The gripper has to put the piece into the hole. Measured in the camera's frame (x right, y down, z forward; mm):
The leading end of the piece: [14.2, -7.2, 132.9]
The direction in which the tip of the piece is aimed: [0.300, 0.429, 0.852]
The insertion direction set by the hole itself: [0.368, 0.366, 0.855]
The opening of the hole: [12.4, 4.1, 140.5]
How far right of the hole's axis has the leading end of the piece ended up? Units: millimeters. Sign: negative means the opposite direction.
+5.9
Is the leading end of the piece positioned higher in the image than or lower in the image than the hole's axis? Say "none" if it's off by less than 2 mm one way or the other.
Higher
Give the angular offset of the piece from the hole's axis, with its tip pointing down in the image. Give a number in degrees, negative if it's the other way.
+3.4
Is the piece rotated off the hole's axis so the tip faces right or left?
Left
